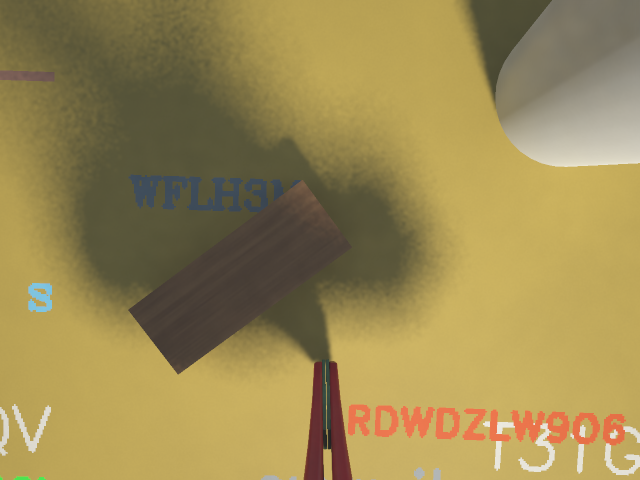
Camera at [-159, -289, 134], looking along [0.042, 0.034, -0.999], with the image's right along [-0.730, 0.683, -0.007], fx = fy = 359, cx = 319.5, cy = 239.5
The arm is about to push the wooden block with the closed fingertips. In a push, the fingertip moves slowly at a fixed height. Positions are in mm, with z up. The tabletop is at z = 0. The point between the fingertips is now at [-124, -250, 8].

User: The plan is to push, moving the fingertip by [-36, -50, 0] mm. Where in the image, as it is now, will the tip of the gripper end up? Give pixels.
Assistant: [302, 198]

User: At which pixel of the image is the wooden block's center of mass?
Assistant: [245, 274]

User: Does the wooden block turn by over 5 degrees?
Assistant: Yes.
